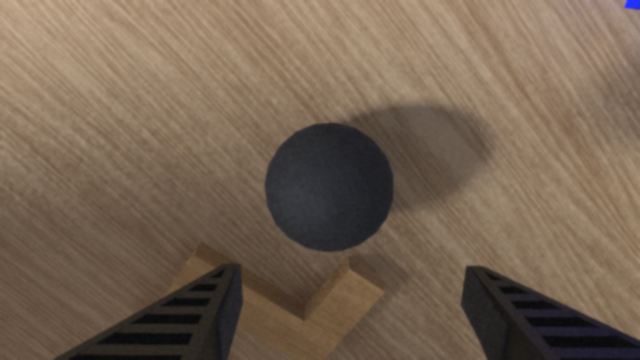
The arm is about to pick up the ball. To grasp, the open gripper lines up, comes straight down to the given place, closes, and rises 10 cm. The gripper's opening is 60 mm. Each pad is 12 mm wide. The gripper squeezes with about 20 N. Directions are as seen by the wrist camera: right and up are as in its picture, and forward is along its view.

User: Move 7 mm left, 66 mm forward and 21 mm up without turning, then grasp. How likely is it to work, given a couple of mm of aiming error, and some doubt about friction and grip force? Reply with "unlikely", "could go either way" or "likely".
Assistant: unlikely
